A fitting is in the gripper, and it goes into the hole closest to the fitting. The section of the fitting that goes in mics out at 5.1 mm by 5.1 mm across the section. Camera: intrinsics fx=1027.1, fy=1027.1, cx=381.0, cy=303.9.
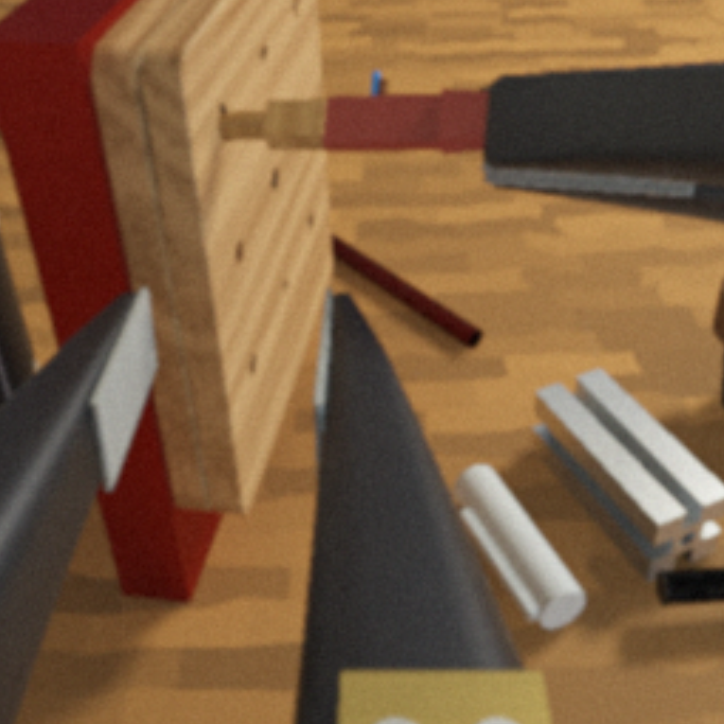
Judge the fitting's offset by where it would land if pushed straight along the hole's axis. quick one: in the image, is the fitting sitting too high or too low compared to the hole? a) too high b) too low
b

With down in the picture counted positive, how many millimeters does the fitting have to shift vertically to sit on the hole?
-1.5 mm

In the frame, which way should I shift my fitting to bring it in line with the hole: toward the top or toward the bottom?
top

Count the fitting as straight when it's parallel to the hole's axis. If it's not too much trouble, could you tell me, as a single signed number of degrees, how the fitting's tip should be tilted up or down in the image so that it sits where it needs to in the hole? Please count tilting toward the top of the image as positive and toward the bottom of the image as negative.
+4°

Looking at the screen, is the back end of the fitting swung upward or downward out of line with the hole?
upward

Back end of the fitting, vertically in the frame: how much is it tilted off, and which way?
4°, up
